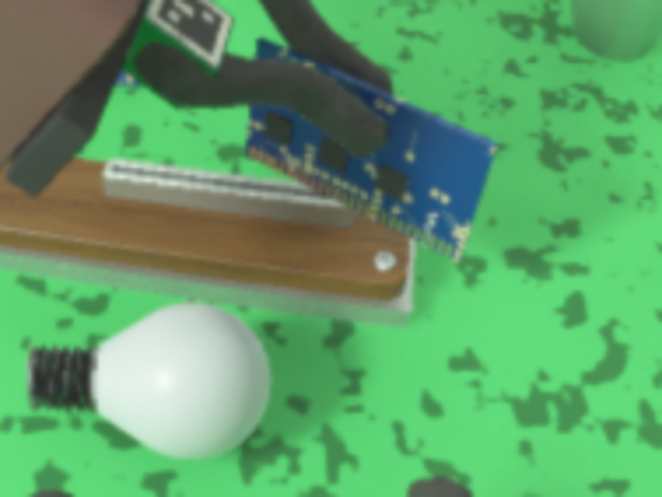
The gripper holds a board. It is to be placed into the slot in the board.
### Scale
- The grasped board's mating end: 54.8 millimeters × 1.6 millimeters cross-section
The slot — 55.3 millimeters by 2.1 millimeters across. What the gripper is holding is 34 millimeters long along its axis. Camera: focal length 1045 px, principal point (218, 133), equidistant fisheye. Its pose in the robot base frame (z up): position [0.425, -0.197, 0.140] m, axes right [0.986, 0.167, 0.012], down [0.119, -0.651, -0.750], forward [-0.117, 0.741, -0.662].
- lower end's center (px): (349, 205)
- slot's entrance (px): (230, 182)
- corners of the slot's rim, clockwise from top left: (115, 163), (349, 194), (348, 200), (113, 169)
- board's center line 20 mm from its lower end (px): (363, 139)
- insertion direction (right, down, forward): [-0.01, 0.75, 0.66]
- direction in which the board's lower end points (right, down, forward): [-0.06, 0.74, 0.67]
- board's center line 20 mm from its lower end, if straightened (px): (359, 138)
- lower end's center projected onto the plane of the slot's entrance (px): (348, 217)
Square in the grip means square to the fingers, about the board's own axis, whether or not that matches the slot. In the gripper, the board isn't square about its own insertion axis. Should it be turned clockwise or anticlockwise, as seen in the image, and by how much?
anticlockwise, 24°
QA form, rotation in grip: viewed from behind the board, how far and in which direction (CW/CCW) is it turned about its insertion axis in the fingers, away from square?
24° CW
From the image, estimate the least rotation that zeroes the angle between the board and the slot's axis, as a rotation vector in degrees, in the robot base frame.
[0, -3, 0]
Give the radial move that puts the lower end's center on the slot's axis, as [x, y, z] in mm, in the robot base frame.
[-27.8, 6.6, 0.0]
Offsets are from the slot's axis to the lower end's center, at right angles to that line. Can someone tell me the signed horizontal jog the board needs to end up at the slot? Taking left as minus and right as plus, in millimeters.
-27.4 mm
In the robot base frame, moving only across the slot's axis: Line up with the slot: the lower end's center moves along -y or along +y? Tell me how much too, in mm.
6.6 mm +y
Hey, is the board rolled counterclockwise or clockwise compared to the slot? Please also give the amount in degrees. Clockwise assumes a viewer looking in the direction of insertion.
24 degrees clockwise
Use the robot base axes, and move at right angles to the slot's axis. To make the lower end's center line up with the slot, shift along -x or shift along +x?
-x
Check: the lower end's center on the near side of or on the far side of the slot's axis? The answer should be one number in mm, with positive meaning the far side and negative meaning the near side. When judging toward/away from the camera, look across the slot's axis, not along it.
-8.3
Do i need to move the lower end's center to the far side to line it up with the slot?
yes
